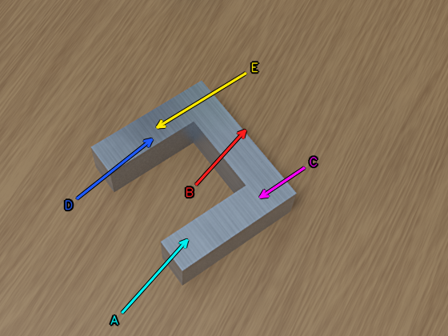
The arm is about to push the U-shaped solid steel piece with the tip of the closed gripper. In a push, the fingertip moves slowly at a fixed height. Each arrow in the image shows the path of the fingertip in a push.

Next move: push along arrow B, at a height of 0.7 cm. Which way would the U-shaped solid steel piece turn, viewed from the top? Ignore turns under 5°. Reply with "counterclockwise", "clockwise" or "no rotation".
no rotation
